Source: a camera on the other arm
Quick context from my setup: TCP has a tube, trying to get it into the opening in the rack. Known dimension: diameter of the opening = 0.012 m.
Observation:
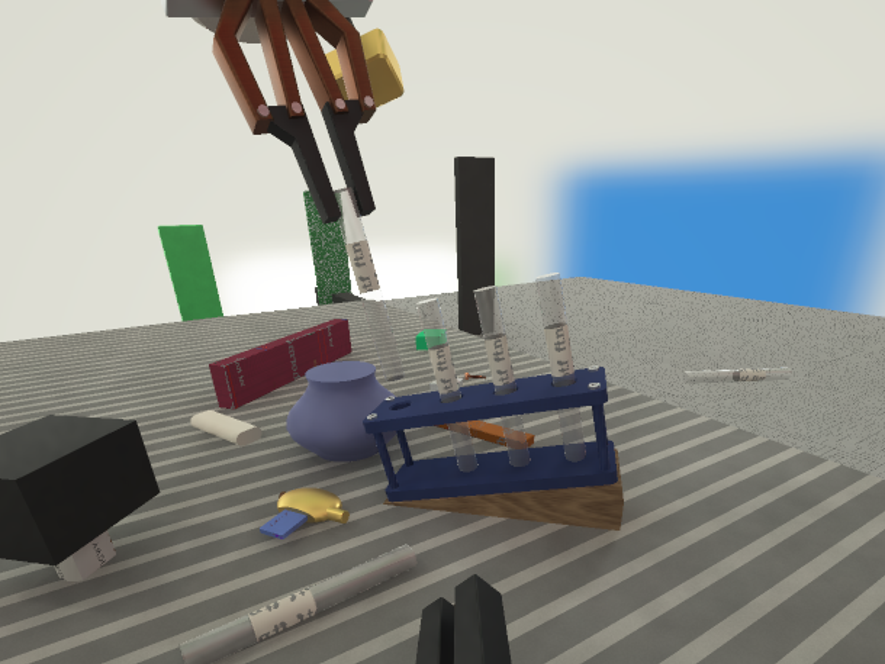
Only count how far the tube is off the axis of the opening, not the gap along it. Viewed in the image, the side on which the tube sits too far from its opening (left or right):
Right

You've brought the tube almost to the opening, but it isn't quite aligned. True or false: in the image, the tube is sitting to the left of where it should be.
False

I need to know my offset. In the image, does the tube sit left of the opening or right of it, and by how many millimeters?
Right of it, 1.7 mm
